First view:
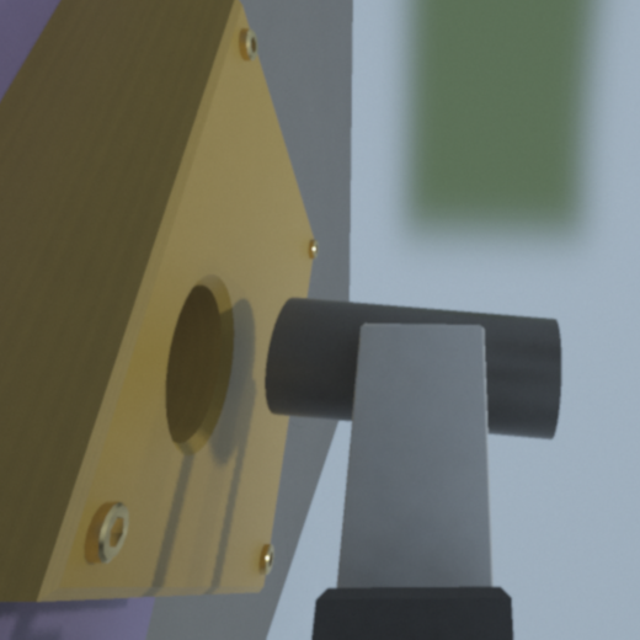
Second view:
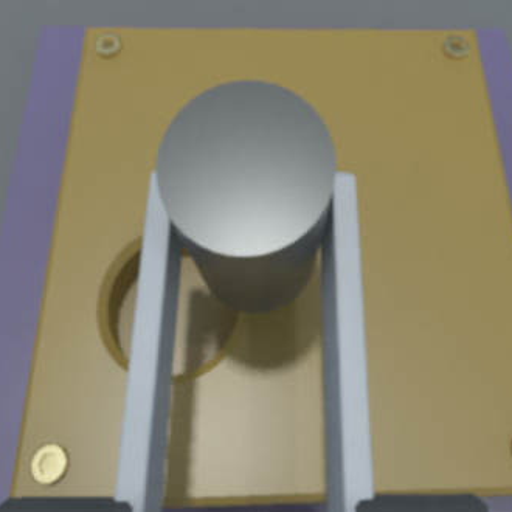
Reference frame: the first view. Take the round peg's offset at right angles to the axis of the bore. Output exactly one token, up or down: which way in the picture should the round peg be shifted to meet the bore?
down

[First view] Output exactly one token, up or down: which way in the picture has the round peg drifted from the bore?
up

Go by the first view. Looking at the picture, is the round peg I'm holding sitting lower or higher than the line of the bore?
higher

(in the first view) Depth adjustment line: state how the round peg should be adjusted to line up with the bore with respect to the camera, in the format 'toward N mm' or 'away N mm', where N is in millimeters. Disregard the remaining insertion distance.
toward 14.7 mm

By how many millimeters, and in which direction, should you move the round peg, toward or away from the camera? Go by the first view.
14.7 mm toward the camera

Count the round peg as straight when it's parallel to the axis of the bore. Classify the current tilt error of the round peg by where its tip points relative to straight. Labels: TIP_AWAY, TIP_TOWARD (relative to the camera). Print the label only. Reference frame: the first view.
TIP_AWAY

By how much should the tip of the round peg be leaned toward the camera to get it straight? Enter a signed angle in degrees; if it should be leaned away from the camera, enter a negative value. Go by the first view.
4°

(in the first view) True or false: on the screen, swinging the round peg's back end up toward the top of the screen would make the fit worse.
False

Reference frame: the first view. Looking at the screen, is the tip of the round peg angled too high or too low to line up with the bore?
Too high
